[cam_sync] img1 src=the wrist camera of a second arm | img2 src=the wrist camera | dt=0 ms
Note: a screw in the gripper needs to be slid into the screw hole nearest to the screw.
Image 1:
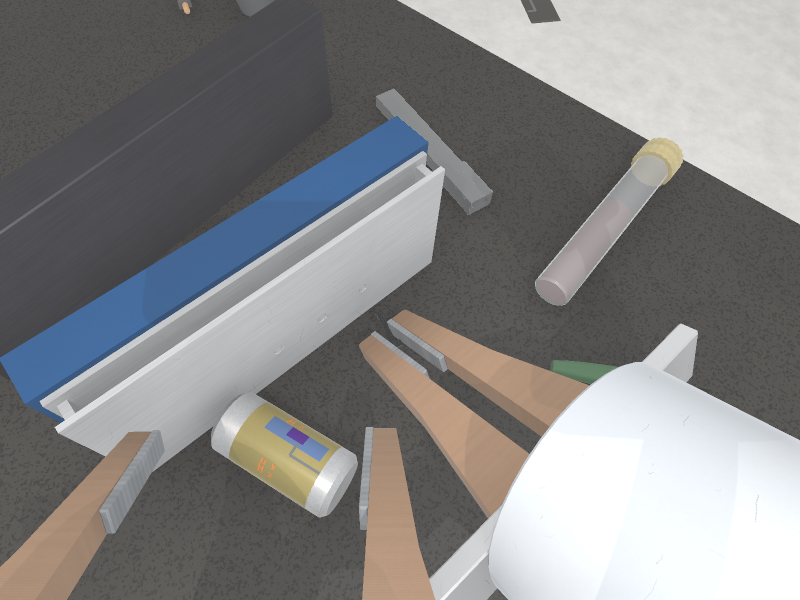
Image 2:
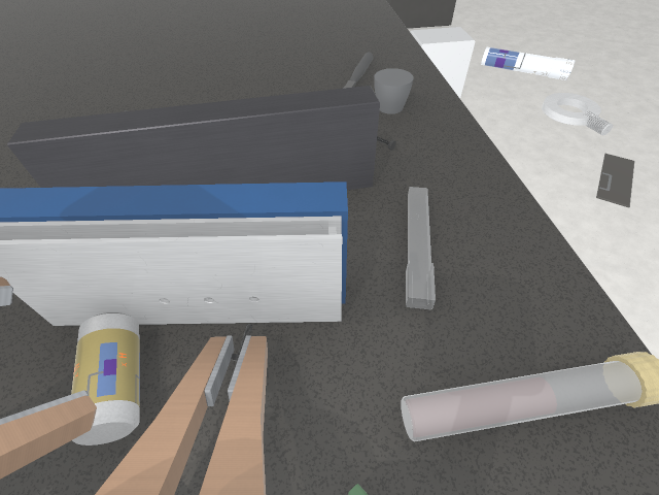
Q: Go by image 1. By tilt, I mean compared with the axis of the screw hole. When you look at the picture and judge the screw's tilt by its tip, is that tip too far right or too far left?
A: The tip is too far right.

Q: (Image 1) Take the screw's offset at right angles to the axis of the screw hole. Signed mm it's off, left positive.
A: 2.3 mm

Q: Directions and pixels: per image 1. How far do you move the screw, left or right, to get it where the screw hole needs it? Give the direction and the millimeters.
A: 2.3 mm right

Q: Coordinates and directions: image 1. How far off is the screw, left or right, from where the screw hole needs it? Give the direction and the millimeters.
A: 2.3 mm left

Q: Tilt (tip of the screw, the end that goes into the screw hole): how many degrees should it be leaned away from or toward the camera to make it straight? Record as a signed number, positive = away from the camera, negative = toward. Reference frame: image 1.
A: 11.2°

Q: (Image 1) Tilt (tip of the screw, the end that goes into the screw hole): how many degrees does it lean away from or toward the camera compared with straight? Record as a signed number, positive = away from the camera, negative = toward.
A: -11.2°

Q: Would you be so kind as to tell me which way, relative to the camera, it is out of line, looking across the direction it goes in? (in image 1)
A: Away from the camera

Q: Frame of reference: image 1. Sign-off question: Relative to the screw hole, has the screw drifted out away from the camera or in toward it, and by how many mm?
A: Out away from the camera, 3.4 mm

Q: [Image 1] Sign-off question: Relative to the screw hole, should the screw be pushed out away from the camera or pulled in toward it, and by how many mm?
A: In toward the camera, 3.4 mm
